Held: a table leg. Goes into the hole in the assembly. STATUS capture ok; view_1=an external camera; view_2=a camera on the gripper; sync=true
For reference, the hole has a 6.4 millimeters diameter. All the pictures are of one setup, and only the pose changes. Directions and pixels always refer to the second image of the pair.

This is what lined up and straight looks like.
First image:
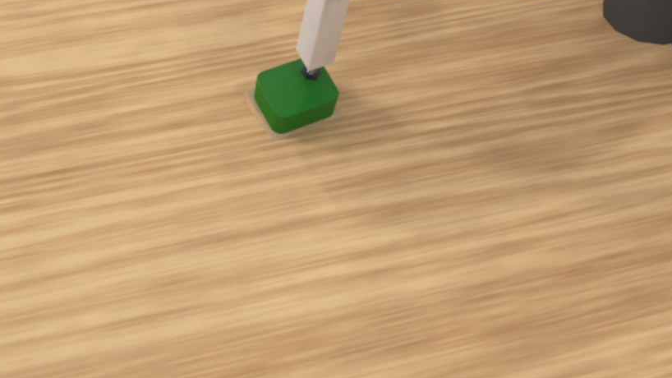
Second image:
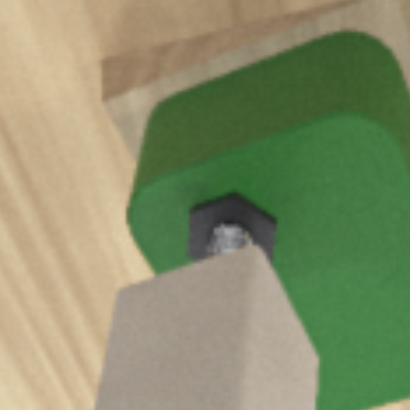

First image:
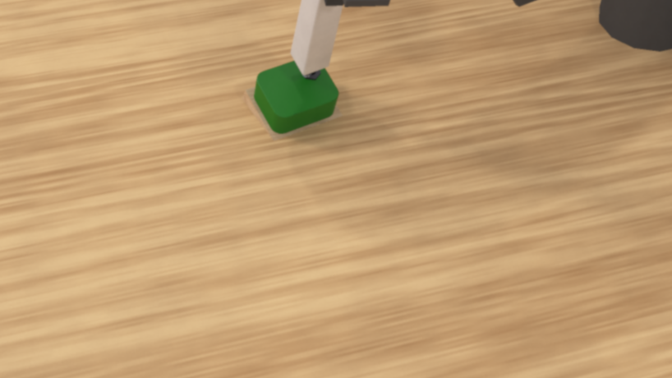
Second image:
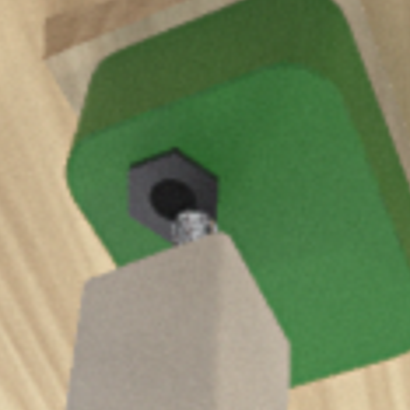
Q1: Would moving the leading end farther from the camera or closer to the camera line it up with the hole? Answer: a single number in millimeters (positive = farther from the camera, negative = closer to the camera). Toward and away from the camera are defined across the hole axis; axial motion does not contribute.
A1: -3

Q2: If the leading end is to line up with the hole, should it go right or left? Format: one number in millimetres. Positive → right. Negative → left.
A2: -4

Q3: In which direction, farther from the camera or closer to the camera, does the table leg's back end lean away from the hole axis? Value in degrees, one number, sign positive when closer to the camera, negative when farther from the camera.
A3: -0.5
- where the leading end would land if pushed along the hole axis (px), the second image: (196, 224)

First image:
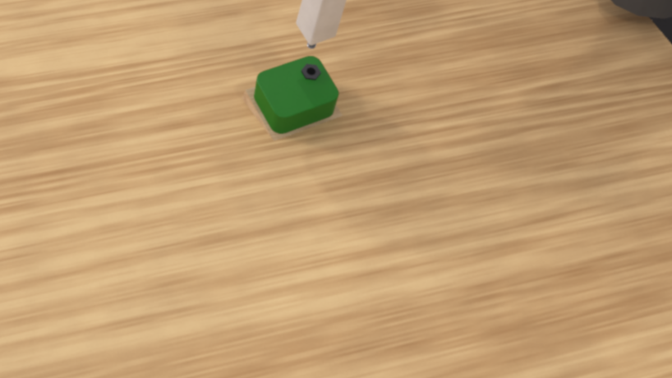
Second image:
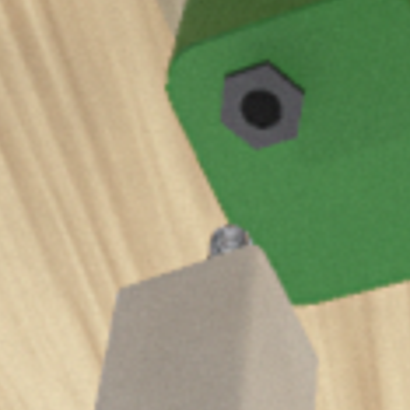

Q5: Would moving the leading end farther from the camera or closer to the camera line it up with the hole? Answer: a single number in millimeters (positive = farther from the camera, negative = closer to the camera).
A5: -4

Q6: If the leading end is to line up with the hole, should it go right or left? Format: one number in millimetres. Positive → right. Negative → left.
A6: 1

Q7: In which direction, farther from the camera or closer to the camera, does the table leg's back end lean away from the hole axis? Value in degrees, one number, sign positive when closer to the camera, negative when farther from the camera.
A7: 1.6
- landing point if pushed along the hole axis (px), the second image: (250, 131)

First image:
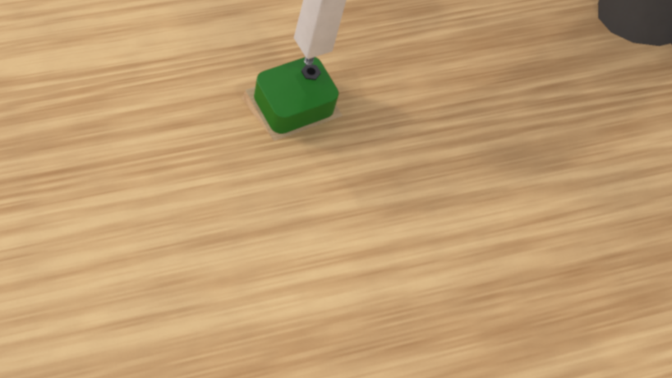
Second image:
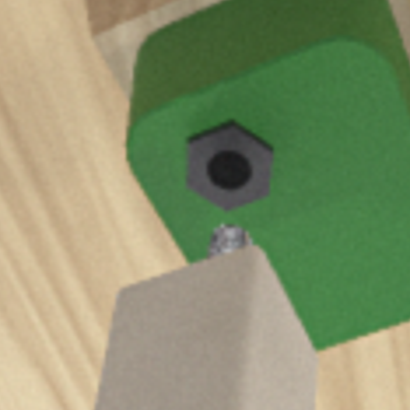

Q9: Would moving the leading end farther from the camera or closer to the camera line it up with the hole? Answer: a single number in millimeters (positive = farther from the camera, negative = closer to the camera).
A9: -3

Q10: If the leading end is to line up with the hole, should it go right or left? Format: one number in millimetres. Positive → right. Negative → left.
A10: 0

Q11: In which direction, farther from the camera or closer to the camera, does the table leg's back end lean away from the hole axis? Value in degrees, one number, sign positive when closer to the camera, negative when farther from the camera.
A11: 1.7
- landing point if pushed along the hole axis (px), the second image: (232, 191)
